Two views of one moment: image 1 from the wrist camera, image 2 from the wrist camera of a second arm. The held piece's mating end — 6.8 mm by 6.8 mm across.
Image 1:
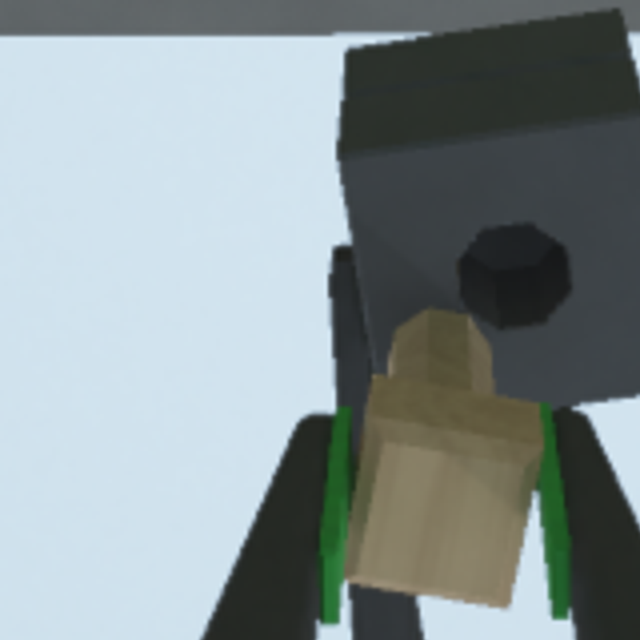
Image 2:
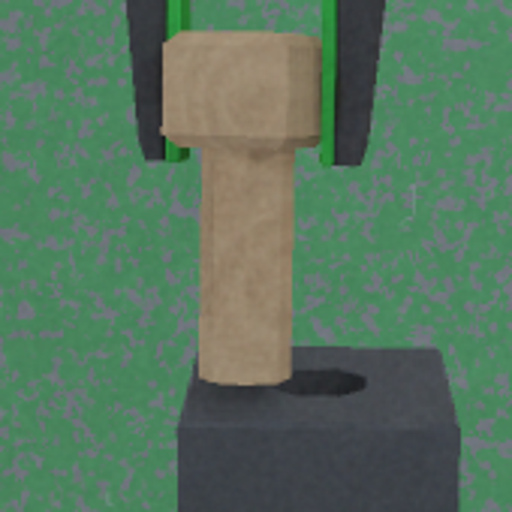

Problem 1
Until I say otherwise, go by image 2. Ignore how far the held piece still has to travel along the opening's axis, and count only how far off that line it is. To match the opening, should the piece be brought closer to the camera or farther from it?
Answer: Farther
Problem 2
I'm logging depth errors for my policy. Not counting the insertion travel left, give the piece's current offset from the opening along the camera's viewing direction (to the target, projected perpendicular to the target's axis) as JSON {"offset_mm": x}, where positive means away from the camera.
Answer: {"offset_mm": -4}
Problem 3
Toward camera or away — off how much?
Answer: 4 mm toward the camera.
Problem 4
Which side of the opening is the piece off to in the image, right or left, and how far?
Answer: Left, 6 mm
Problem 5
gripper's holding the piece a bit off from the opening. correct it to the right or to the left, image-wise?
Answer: to the right
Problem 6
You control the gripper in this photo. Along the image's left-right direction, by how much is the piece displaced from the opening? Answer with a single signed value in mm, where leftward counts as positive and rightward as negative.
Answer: +6 mm
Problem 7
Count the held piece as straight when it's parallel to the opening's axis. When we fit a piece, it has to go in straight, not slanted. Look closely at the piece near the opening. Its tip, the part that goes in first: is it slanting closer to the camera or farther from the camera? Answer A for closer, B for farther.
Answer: A
